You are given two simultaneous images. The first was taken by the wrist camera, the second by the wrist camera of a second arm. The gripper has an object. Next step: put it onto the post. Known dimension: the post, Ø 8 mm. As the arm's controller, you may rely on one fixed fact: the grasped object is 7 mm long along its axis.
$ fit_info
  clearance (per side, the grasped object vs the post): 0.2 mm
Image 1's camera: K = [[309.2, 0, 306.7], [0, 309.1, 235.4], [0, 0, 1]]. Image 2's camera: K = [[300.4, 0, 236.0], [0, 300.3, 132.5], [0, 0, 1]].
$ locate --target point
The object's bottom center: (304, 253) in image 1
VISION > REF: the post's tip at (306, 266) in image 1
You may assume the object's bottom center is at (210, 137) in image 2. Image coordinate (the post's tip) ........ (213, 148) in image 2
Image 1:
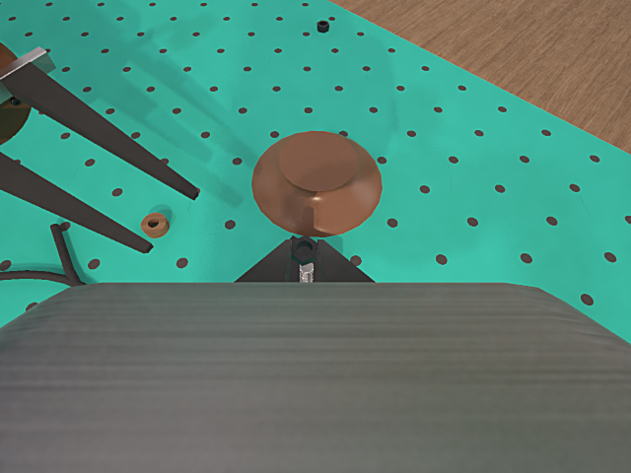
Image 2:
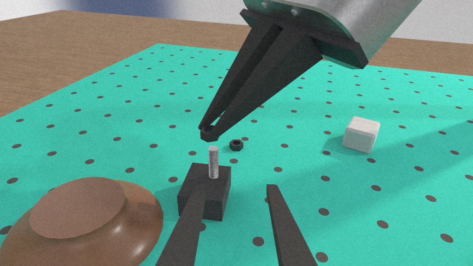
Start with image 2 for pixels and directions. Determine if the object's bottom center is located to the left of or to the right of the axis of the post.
left
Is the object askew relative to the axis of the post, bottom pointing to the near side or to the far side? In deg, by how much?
0°
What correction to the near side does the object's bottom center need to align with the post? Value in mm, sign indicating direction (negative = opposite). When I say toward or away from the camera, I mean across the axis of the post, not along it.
-2.4
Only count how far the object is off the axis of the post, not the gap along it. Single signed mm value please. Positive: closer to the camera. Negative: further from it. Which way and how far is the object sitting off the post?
2.4
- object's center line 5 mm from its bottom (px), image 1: (304, 249)
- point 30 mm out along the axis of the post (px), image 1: (307, 242)
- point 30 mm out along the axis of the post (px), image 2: (212, 113)
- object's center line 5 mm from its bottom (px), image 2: (210, 131)
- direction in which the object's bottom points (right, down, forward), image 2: [-0.03, 0.86, 0.51]
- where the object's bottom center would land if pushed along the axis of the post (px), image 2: (210, 149)
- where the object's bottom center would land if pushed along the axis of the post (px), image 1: (304, 261)
